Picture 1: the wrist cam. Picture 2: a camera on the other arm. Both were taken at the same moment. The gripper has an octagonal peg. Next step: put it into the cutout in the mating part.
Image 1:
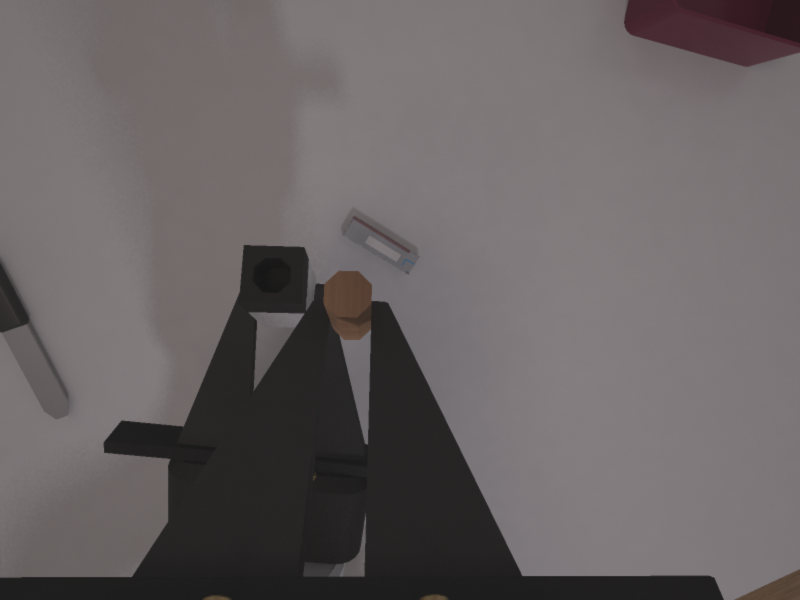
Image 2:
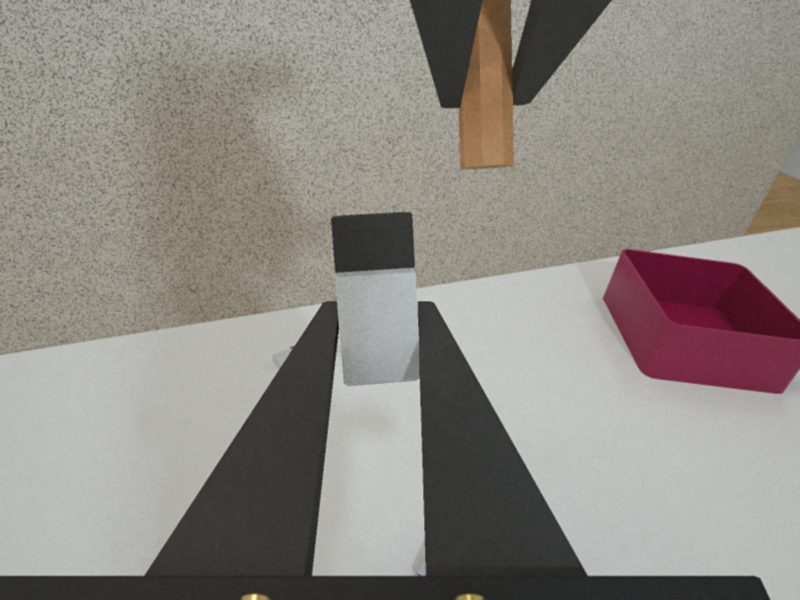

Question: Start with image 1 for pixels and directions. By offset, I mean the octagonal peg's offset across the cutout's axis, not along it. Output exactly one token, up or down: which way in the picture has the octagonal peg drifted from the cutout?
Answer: down

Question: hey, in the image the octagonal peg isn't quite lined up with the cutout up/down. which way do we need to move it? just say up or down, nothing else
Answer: up

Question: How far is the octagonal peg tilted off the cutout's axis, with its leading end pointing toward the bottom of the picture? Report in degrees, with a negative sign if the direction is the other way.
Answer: 0

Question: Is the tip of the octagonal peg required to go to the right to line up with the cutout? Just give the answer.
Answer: No
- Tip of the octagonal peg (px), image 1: [352, 321]
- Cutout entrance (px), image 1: [271, 274]
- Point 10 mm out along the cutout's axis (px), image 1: [266, 265]
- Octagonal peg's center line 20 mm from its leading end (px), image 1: [350, 307]
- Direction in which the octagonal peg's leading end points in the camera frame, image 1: [-0.06, 0.23, 0.97]
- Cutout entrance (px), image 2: [370, 213]
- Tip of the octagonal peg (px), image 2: [486, 167]
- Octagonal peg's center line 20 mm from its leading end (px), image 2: [484, 77]
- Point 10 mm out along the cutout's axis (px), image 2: [368, 175]
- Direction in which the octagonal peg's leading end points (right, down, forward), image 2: [0.06, 0.98, 0.17]
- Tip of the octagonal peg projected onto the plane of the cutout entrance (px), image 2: [487, 207]
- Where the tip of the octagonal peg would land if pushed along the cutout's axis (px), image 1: [353, 326]

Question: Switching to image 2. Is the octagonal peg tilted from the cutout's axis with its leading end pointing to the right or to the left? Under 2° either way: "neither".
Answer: neither
